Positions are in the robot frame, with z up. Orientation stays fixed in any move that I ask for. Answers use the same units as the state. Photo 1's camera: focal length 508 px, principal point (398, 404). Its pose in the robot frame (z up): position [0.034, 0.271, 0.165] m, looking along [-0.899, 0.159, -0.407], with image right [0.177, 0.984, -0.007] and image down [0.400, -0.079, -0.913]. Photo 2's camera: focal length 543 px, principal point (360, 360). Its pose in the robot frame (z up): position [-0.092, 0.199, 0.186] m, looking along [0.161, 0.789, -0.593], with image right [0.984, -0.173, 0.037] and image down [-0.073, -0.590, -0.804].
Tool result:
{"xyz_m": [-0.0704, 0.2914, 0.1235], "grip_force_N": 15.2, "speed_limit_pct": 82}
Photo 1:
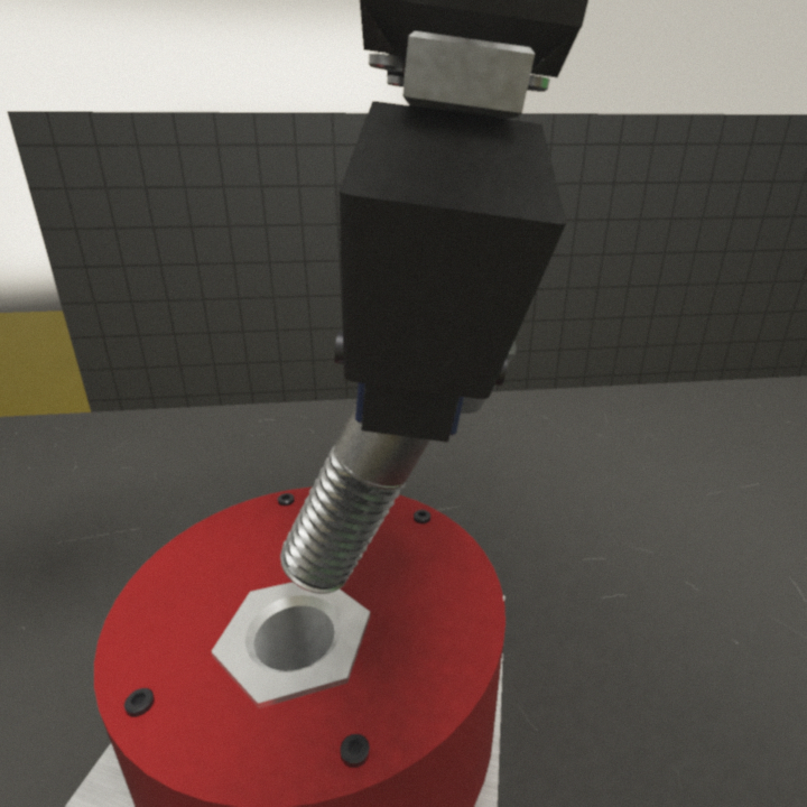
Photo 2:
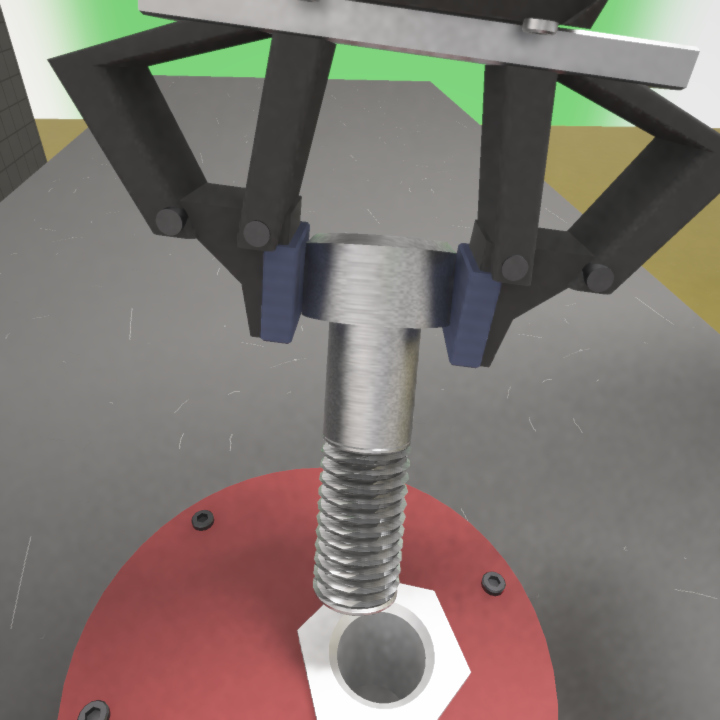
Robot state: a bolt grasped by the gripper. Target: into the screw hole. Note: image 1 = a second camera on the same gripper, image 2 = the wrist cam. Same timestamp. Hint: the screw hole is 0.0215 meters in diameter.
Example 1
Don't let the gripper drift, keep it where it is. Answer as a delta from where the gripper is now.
[0.0000, 0.0000, 0.0000]
